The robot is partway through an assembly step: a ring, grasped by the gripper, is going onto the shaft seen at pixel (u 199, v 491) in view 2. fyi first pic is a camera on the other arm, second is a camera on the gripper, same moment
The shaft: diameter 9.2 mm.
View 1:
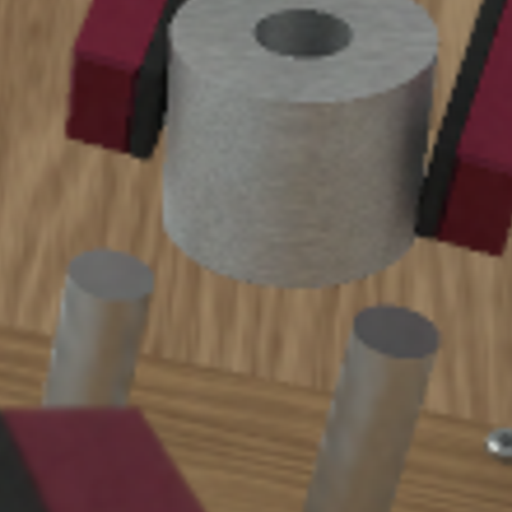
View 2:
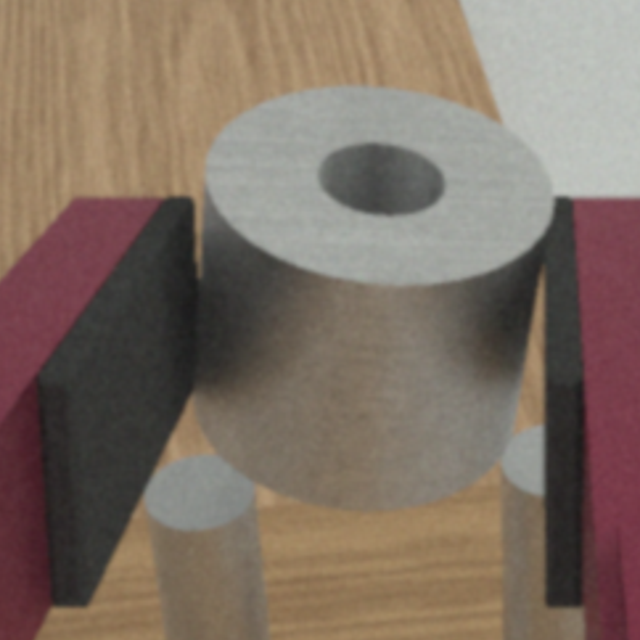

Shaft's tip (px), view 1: (396,331)
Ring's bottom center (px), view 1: (289,218)
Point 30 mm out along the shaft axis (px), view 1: (465,89)
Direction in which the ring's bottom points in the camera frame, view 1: [0.06, 0.79, 0.61]
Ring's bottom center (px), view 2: (355,401)
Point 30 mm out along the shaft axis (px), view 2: (162,199)
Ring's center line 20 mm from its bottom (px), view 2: (379,199)
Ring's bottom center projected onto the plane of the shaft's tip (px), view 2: (361,492)
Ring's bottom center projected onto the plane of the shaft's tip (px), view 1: (269,296)
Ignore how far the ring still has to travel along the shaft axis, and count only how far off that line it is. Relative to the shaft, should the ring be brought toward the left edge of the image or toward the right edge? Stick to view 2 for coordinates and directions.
It should be brought toward the left edge.
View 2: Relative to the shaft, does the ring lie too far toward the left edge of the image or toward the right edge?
It lies too far toward the right edge.
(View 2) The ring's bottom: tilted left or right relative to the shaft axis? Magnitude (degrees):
Left, 8 deg
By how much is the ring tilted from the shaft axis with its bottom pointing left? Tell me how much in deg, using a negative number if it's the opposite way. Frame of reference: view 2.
8
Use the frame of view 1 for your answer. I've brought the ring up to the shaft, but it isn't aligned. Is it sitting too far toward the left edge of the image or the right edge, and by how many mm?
The left edge, 13.5 mm
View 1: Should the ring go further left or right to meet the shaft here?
right
